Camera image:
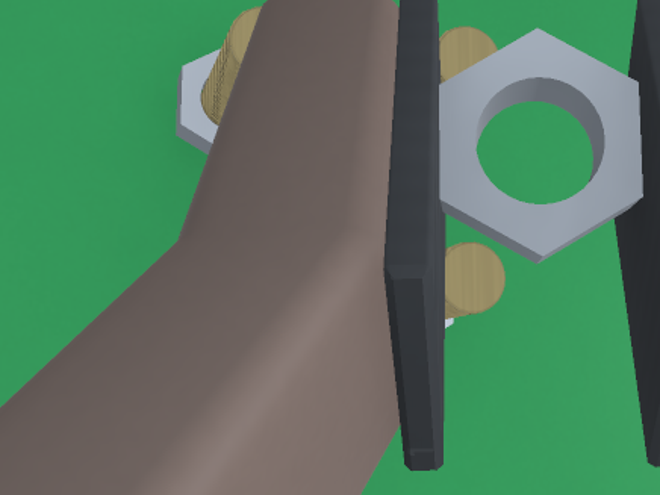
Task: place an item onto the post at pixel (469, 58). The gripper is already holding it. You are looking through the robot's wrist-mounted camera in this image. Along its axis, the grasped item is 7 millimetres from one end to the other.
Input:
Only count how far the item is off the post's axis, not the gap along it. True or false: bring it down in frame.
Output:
False
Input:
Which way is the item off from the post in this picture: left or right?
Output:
left
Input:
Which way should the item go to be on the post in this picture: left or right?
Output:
right
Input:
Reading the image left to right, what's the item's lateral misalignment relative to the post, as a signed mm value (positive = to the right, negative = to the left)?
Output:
-9.9 mm
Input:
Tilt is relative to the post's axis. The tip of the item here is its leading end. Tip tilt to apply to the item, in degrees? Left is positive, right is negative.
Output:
+20°
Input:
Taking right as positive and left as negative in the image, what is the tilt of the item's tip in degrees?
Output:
20°
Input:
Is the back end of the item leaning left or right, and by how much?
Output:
Left, 20°
